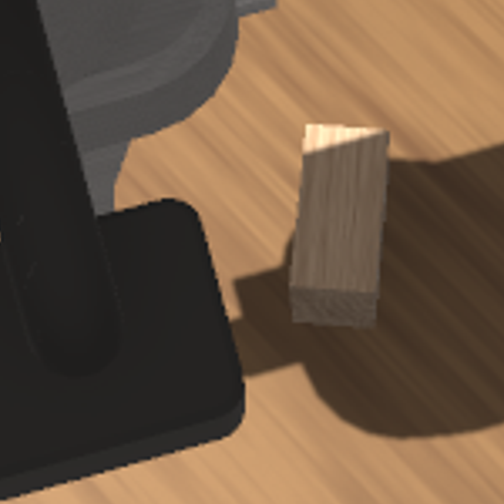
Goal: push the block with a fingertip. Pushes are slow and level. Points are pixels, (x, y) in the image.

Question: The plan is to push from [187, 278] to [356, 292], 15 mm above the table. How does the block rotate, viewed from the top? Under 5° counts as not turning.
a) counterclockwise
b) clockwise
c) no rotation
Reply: a
